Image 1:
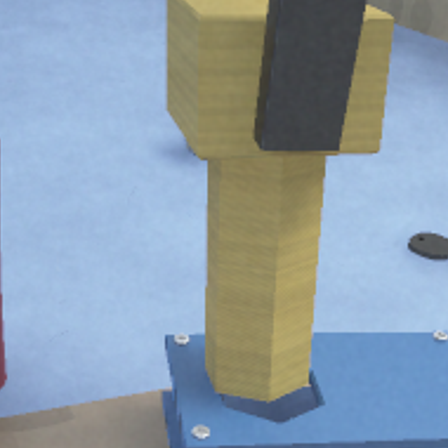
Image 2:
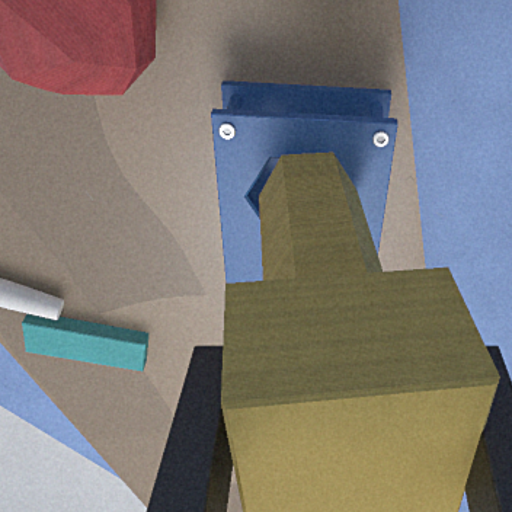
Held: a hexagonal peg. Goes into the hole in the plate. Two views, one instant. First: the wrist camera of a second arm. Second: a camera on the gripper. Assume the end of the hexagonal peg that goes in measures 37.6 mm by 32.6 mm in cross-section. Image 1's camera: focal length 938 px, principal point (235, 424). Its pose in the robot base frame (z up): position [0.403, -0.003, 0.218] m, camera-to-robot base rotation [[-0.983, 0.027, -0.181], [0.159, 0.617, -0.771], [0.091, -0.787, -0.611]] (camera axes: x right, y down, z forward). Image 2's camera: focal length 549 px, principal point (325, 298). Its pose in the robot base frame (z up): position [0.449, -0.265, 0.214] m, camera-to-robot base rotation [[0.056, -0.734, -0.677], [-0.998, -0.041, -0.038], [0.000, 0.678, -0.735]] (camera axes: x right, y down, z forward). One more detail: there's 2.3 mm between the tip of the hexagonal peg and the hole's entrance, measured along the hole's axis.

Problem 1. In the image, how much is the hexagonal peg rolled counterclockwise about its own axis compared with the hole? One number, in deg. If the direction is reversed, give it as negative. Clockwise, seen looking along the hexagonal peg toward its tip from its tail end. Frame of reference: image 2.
3
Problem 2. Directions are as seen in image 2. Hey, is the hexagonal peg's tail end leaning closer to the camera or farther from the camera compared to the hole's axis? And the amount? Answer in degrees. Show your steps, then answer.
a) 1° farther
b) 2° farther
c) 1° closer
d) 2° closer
If it were straight, the hexagonal peg would be seen about 32° from end-on
It's seen about 30° from end-on
Its tail end leans 32 - 30 = 2° closer to the camera, so its tip points farther from the camera
So: d
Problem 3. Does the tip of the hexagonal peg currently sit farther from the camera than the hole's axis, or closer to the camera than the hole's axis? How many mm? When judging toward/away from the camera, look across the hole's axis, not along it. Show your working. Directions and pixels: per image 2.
Image 2: tip at (308, 193), hole at (296, 199)
Image 1: tip at (255, 374), hole at (269, 387)
Let g be the gap along the axis, d the offset away from image 2's camera, and s the offset to the right in image 2
s ≈ 4.5 mm
In image 2 it looks -2.6 mm out along the axis: 0.54 g + 0.84 d - 0.02 s = -2.6
In image 1 it looks 3.8 mm out along the axis: 0.82 g + 0.14 d + 0.56 s = 3.8
Solving: g = 2.3 mm, d = -4.5 mm
So: closer, 4.5 mm
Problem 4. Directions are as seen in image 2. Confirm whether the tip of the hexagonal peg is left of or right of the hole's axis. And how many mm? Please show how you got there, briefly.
Tip at (308, 193), hole at (296, 199)
Gap along the axis ≈ 2.3 mm
Pushed straight in, it lands at (308, 190)
Its miss has a component of 11.6 px right
Scale that way ≈ 2.59 px/mm
Offset = 11.6 / 2.59 = 4.5 mm
So: right, 4.5 mm
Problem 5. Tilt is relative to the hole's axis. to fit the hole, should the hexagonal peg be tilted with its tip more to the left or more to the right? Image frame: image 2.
right
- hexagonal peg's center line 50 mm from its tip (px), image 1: (262, 238)
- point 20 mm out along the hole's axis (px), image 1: (276, 339)
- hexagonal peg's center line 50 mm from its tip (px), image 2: (323, 273)
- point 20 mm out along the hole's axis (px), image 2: (294, 229)
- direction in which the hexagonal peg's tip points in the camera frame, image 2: [-0.12, -0.65, 0.75]
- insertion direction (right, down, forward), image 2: [0.00, -0.68, 0.74]
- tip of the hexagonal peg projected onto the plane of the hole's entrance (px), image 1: (254, 380)
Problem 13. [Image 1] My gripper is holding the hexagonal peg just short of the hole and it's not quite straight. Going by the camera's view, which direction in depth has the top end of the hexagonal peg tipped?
Away from the camera
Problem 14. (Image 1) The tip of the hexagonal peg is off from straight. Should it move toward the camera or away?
away
